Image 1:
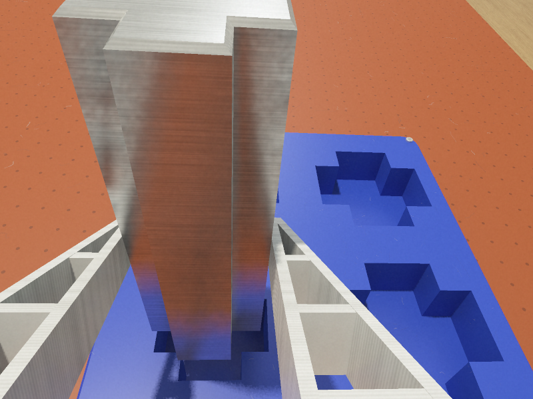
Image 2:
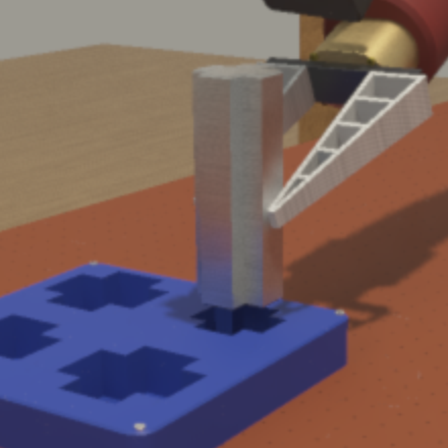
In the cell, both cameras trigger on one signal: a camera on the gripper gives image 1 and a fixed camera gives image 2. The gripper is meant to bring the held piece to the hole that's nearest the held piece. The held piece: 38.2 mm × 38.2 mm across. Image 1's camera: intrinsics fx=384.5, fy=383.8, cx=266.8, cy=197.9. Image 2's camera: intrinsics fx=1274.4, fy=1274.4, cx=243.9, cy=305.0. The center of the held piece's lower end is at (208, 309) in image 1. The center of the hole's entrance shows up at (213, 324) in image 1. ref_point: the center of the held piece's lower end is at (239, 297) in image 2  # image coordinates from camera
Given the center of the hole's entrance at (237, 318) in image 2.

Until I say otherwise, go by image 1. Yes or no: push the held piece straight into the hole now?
Yes. It's lined up and straight, so guide it straight in.
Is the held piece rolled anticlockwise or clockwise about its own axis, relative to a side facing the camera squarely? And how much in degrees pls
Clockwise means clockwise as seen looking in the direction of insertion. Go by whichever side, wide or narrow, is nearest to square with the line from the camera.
8° clockwise
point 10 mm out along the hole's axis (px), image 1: (212, 311)
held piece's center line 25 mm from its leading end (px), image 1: (205, 272)
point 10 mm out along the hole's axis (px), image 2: (237, 299)
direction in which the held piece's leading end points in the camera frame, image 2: [0.01, 0.95, 0.32]
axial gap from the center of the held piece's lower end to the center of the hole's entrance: 11 mm
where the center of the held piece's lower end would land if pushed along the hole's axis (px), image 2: (240, 319)
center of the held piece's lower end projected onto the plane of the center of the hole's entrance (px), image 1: (209, 323)
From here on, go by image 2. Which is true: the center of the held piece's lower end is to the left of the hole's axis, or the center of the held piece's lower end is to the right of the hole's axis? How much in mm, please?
1 mm right
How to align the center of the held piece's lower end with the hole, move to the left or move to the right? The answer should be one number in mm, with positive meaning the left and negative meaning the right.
1
